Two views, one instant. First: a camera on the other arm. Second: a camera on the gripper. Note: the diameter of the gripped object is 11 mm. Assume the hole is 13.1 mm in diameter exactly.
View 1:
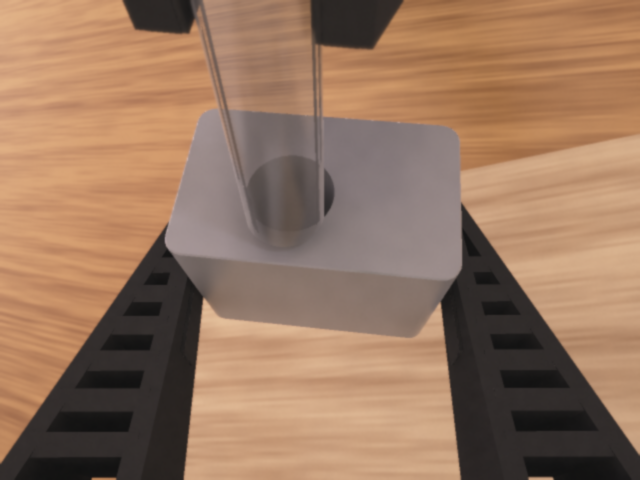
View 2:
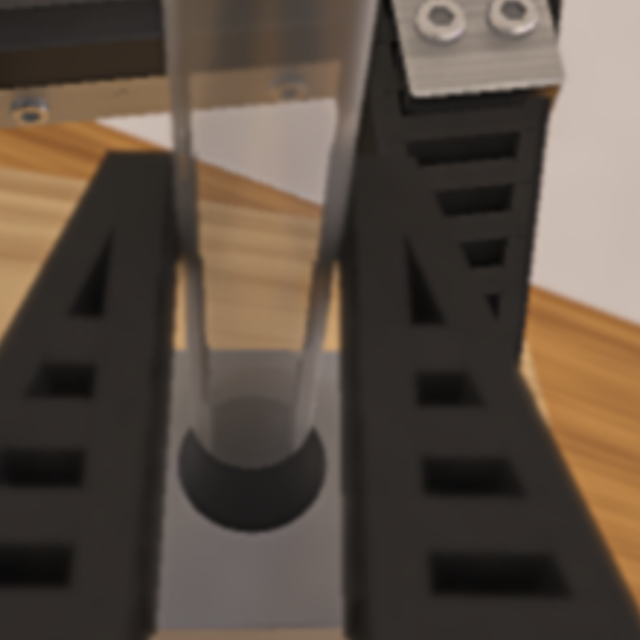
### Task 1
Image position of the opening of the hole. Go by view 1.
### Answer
[290, 192]
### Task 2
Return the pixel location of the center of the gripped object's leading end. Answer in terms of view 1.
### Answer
[285, 213]
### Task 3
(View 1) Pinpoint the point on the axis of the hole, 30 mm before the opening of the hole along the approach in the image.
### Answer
[265, 18]
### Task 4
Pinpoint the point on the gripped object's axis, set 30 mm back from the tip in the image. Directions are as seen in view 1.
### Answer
[259, 15]
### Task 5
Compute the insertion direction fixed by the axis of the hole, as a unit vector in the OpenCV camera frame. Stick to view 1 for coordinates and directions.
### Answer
[0.02, 0.44, 0.90]
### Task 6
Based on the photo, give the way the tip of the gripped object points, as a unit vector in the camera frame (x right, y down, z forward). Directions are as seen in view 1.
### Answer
[0.01, 0.53, 0.85]
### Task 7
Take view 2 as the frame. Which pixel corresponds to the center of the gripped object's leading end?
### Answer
[251, 409]
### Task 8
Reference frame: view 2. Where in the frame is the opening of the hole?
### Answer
[252, 463]
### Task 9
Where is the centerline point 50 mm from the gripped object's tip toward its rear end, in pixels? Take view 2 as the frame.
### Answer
[265, 80]
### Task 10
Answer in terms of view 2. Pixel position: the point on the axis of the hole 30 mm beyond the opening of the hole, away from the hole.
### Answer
[256, 273]
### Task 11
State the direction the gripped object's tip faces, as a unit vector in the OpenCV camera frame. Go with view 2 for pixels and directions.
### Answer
[-0.04, 0.46, 0.88]
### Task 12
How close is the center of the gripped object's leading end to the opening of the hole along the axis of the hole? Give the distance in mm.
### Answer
2 mm
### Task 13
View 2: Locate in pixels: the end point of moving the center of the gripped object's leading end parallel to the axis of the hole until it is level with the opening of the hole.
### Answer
[251, 417]
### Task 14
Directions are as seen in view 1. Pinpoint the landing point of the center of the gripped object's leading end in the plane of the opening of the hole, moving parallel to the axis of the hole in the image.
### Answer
[286, 218]
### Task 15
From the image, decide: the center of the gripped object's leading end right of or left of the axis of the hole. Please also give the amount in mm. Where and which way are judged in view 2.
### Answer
0 mm
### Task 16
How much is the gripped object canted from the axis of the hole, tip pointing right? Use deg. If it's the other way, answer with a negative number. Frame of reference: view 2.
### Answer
0
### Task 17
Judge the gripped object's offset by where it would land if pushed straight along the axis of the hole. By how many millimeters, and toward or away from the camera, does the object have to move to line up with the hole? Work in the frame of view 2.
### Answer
4 mm toward the camera.
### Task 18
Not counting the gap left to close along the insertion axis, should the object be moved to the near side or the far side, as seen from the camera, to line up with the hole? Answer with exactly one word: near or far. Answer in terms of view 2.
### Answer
near
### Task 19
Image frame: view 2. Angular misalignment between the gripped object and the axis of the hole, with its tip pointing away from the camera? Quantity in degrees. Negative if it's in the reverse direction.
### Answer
6
